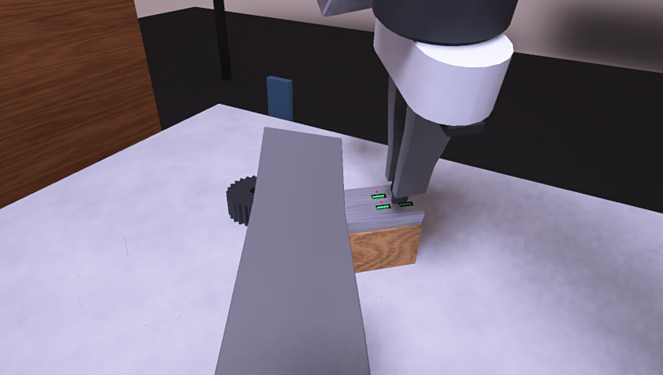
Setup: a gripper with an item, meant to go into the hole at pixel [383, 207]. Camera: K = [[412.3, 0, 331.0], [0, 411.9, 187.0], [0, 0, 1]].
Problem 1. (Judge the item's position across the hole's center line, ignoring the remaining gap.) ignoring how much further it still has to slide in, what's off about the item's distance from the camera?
it's too far

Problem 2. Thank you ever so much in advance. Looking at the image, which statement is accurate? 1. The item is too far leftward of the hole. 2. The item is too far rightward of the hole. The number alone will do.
2
